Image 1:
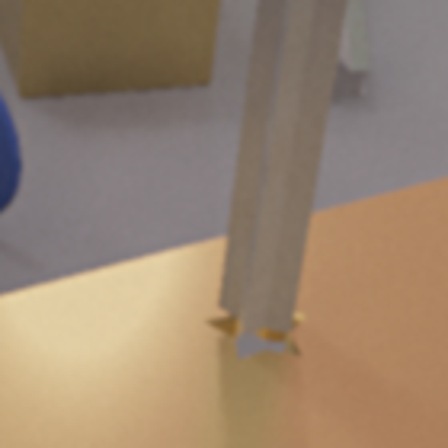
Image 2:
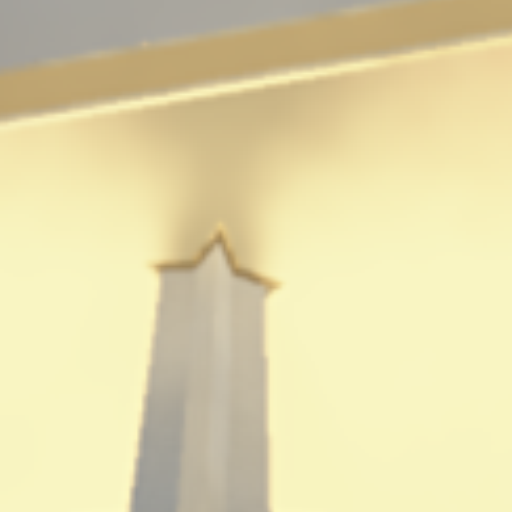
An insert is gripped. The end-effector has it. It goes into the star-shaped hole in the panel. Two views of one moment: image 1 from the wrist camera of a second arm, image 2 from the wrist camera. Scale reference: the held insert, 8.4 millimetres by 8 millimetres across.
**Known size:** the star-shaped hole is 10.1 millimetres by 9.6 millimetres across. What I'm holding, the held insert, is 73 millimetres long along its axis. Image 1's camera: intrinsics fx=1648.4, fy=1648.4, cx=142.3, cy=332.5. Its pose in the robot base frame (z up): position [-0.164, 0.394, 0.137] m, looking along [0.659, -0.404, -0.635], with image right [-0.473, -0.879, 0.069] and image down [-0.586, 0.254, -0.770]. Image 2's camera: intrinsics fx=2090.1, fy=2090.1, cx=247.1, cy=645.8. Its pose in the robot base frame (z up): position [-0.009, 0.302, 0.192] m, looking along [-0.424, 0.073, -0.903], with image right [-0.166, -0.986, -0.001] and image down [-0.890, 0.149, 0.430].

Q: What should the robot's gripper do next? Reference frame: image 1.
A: It's lined up and straight, so guide it straight in.
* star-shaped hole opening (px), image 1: (258, 329)
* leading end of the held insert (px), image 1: (259, 313)
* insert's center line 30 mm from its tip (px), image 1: (296, 65)
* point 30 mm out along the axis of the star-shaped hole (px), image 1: (295, 83)
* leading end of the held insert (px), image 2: (210, 296)
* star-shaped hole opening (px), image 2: (211, 295)
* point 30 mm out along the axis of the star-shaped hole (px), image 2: (203, 418)
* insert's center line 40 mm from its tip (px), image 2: (200, 478)
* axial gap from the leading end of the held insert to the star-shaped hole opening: 2 mm
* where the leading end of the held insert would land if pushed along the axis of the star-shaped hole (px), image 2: (211, 289)
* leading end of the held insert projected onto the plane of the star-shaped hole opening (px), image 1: (257, 326)
